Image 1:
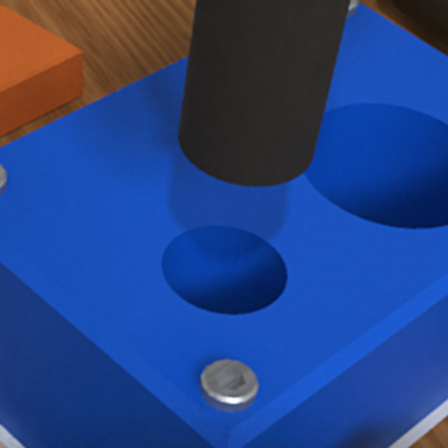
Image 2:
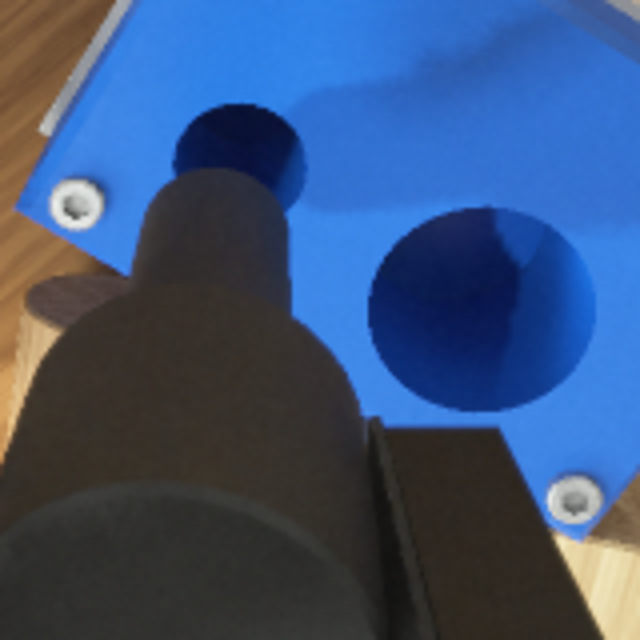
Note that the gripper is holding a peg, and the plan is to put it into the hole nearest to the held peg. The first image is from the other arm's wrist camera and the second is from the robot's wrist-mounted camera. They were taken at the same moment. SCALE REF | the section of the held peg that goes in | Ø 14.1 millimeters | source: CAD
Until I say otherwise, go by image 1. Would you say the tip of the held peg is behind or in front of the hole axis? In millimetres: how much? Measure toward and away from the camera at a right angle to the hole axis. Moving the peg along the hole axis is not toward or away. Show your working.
Image 1: tip at [246, 141], hole at [224, 268]
Image 2: tip at [215, 238], hole at [239, 167]
Let g be the gap along the axis, d the offset away from image 1's camera, and s the offset to the right in image 1
s ≈ -0.3 mm
In image 1 it looks 13.2 mm out along the axis: 0.73 g + 0.69 d = 13.2
In image 2 it looks -1.8 mm across the axis (right is positive): 0.99 d + 0.15 s = -1.8
Solving: g = 19.8 mm, d = -1.8 mm
Answer: in front, 1.8 mm
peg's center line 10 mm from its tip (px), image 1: [261, 60]
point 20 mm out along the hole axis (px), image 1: [251, 130]
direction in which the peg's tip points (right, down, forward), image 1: [-0.11, 0.68, 0.72]
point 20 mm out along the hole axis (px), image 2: [233, 240]
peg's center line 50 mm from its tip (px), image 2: [177, 571]
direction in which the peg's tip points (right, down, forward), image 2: [0.08, -0.25, 0.96]
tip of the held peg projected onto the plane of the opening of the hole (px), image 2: [223, 165]
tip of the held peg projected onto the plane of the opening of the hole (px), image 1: [220, 278]
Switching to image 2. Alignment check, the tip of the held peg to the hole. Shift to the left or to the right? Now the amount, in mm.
right, 1.8 mm
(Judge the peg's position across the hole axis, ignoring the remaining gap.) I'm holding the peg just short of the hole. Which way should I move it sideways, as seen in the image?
Right.
